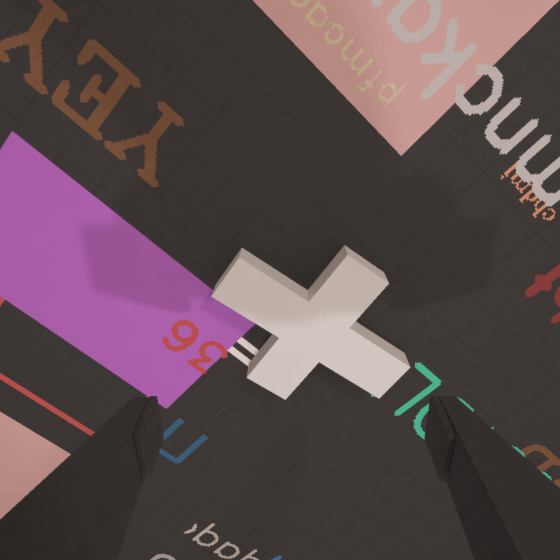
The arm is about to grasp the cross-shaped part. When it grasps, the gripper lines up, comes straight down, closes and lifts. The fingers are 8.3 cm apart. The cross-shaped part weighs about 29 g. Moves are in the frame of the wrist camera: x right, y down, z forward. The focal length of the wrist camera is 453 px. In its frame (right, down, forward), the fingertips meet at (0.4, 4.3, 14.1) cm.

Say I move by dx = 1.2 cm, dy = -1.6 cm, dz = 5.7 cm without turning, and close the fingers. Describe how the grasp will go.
It's held firmly, and lifts cleanly.

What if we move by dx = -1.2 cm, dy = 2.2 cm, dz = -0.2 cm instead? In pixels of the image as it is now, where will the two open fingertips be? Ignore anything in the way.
(119, 491) and (388, 491)

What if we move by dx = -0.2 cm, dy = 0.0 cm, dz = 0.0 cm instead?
(154, 417) and (419, 416)
